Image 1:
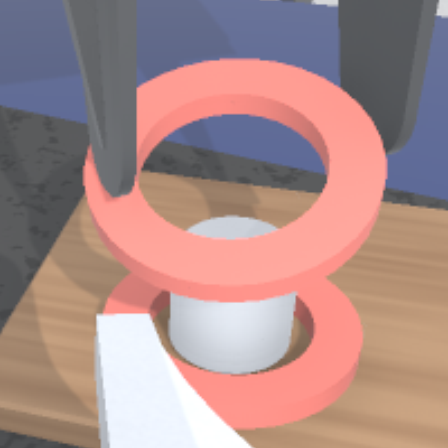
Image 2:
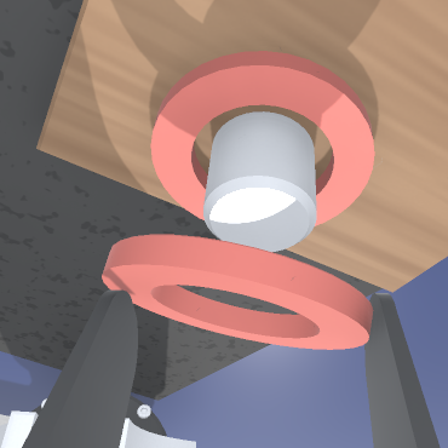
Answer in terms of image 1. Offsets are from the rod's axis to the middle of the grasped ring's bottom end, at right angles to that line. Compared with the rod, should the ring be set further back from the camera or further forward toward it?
Further back
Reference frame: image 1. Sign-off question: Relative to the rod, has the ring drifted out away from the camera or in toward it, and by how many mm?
In toward the camera, 3 mm
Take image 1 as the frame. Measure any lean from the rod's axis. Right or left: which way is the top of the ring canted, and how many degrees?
Left, 3 degrees
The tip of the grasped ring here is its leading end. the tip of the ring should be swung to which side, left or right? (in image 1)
left
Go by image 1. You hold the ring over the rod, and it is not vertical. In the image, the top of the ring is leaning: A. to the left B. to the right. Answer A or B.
A
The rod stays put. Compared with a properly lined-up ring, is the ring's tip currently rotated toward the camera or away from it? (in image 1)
The tip is rotated 20° away from the camera.
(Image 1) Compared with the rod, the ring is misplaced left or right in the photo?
Left
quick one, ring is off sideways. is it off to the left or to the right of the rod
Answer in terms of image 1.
to the left
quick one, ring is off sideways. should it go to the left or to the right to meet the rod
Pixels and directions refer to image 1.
to the right
